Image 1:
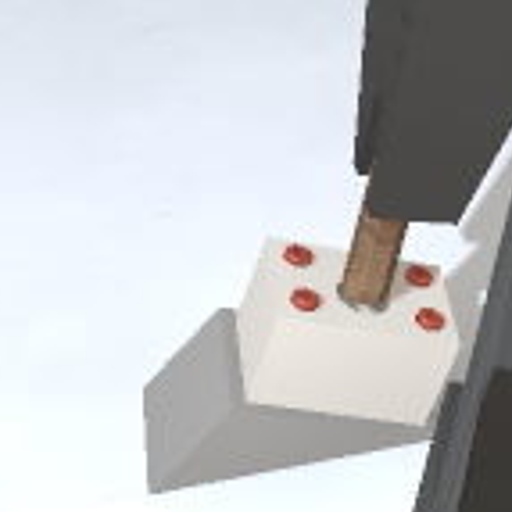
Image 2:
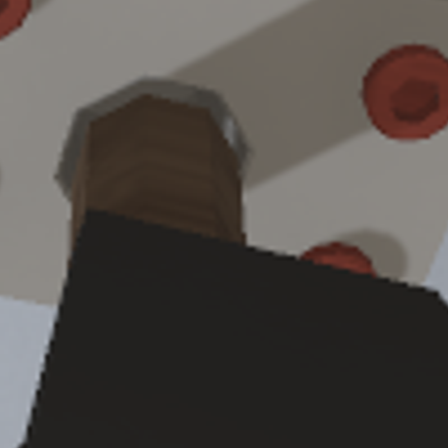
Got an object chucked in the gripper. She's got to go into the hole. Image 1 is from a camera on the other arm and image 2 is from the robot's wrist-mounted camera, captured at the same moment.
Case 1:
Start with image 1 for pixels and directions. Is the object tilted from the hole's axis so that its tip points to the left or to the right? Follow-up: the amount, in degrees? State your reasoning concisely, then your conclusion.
Tip at (363, 292)
10 mm back along its center line: (375, 250)
If it were straight, that would be at (380, 251)
The difference has a component of 5.4 px to the left
At about 5.38 px/mm, that's 5.4 / 5.38 = 1.0 mm
Its tail end leans asin(1.0 / 10) = 6° that way, so its tip points to the right
So: right, 6°
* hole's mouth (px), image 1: (363, 295)
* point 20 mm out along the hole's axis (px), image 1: (397, 212)
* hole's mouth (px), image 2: (154, 164)
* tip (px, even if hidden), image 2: (155, 164)
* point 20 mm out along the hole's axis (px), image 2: (196, 364)
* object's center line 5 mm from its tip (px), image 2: (156, 206)
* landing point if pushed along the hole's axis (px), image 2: (154, 159)
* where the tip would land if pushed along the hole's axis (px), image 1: (362, 294)
